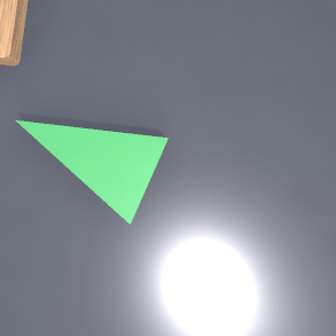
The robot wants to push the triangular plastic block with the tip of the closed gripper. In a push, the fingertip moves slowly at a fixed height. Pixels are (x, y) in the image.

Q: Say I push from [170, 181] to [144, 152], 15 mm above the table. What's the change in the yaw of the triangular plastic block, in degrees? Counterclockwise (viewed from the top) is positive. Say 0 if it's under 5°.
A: 16
